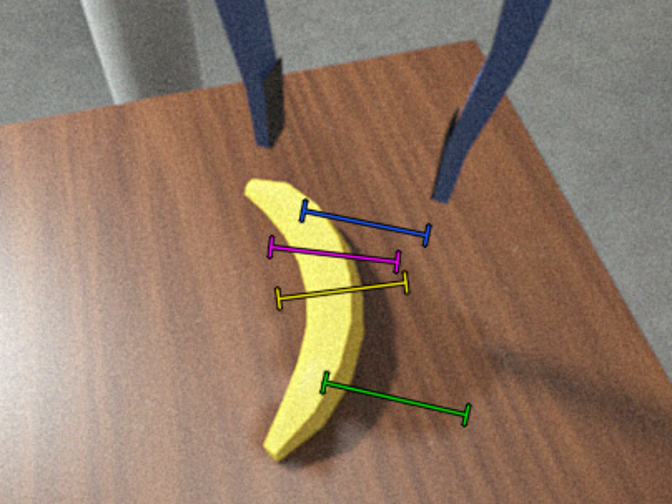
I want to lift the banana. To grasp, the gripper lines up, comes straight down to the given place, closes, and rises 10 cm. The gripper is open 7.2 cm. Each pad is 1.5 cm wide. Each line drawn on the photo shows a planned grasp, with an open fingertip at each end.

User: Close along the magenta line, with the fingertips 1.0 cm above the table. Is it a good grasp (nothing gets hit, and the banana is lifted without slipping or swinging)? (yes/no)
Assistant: yes
